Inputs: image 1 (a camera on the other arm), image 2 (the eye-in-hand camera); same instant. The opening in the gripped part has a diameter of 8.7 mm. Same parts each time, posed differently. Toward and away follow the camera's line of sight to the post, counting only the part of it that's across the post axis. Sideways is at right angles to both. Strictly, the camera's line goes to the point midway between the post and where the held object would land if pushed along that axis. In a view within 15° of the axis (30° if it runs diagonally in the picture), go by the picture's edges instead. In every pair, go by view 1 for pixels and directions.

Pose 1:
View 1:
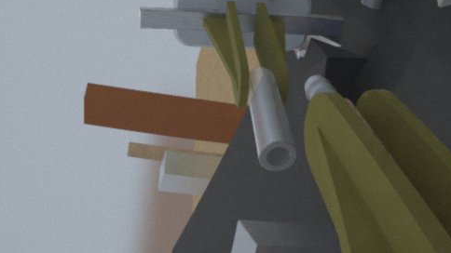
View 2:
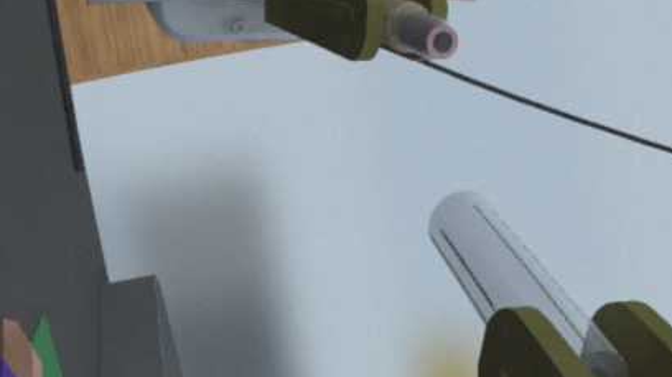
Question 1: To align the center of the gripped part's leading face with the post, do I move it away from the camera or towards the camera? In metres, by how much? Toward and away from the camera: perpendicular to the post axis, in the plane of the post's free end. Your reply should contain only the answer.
0.0260 m towards
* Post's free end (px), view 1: (314, 84)
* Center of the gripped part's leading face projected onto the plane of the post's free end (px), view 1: (284, 171)

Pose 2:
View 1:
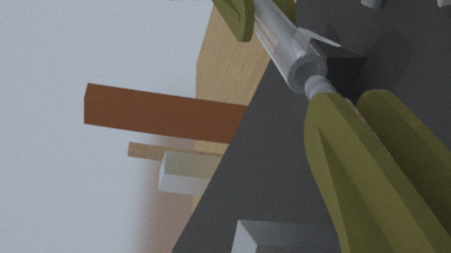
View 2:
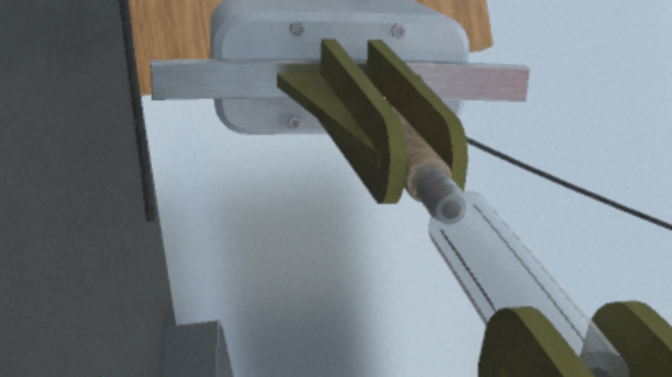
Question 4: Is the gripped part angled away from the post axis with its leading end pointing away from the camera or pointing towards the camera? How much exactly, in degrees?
0°
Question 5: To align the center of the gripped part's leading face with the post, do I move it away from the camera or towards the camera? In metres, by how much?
0.0000 m
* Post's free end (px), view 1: (314, 84)
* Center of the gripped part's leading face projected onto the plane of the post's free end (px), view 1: (314, 84)
